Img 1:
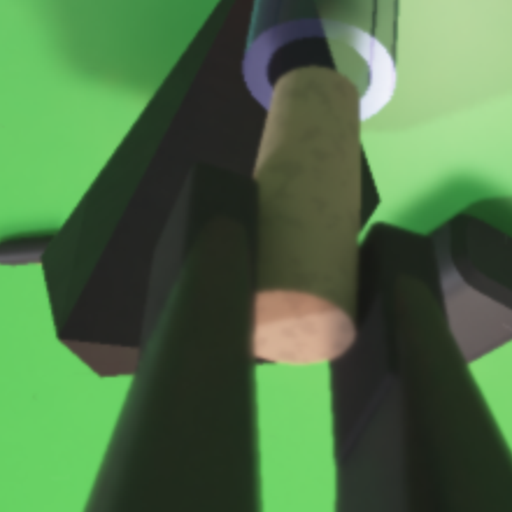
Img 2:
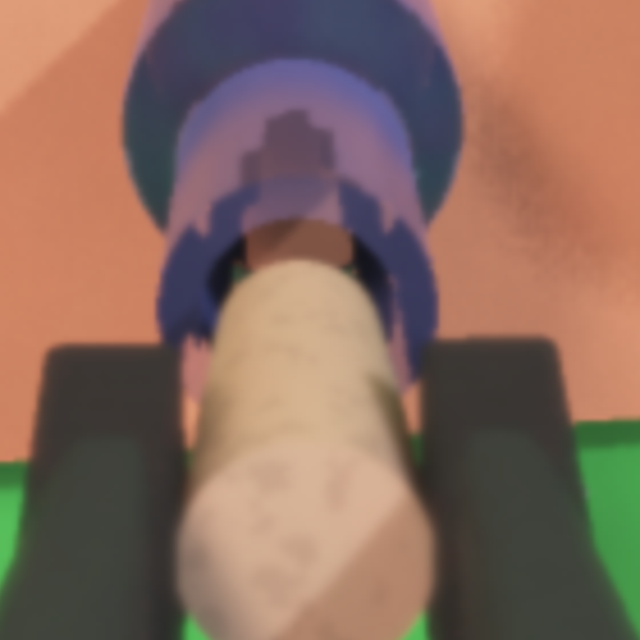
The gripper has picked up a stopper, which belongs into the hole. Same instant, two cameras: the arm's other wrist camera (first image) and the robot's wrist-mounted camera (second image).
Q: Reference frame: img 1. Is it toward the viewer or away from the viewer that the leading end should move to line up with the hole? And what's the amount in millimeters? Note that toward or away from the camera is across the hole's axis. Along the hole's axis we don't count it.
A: 0.3 mm away
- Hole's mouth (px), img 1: [318, 75]
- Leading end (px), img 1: [316, 98]
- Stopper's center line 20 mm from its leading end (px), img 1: [300, 238]
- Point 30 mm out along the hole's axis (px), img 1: [293, 288]
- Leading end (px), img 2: [299, 337]
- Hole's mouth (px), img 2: [297, 311]
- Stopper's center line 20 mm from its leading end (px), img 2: [302, 470]
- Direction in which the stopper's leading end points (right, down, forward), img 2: [-0.01, -0.24, 0.97]
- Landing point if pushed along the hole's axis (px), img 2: [298, 315]
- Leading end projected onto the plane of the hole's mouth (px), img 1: [319, 73]
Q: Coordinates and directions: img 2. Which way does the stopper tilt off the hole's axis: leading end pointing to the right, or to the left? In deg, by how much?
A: 0°
